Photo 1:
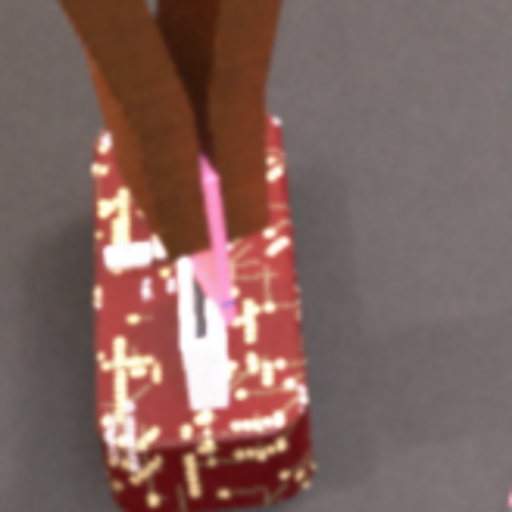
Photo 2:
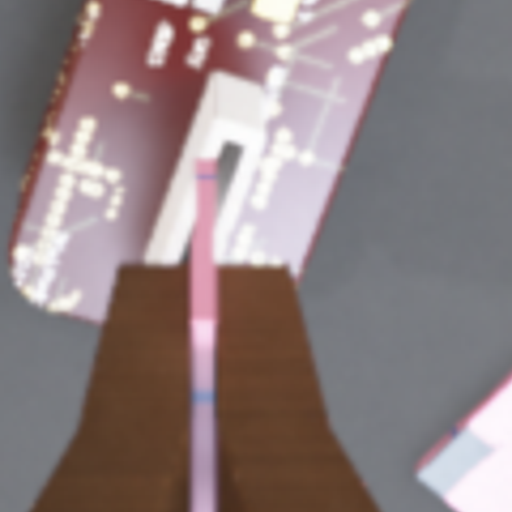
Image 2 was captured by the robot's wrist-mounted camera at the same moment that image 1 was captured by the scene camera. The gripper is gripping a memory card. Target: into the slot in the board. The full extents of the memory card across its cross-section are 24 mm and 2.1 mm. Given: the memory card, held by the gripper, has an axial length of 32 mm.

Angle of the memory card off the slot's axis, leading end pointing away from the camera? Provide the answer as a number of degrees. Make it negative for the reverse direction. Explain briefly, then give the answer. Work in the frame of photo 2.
Leading end at (205, 260)
30 mm back along its center line: (203, 429)
If it were straight, that would be at (207, 418)
The difference has a component of 11.3 px away from the camera
At about 10.03 px/mm, that's 11.3 / 10.03 = 1.1 mm
Its rear end leans asin(1.1 / 30) = 2° that way, so its leading end points toward the camera
=> -2

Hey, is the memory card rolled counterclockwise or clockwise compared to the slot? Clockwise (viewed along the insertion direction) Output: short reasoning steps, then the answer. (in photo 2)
Across its leading end, its midline runs from (195, 260) to (215, 260)
Matched to the slot, that would run from (195, 257) to (215, 263)
So it's rolled about 19° counterclockwise
=> counterclockwise

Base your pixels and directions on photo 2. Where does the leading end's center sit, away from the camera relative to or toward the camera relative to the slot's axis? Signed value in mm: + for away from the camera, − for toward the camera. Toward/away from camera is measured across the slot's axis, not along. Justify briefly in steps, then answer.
Photo 2: leading end at (205, 260), slot at (197, 243)
Photo 1: leading end at (202, 275), slot at (198, 286)
Let g be the gap along the axis, d the offset away from photo 2's camera, and s the offset to the right in photo 2
s ≈ 0.8 mm
In photo 2 it looks 1.8 mm out along the axis: 0.45 g + 0.89 d = 1.8
In photo 1 it looks 1.7 mm out along the axis: 0.72 g - 0.67 d + 0.19 s = 1.7
Solving: g = 2.7 mm, d = 0.6 mm
=> 0.6

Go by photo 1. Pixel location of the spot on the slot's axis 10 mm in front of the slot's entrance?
(191, 241)

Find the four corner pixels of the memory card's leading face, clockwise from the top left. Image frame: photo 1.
(169, 229), (181, 225), (236, 321), (224, 326)

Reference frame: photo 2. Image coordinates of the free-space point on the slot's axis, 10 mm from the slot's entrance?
(198, 288)

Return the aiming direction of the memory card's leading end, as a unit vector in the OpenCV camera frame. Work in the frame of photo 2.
[-0.02, -0.30, 0.96]

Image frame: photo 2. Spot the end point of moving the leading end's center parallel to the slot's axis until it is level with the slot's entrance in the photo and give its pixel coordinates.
(205, 248)

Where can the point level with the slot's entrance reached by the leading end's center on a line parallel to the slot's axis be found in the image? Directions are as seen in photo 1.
(204, 287)
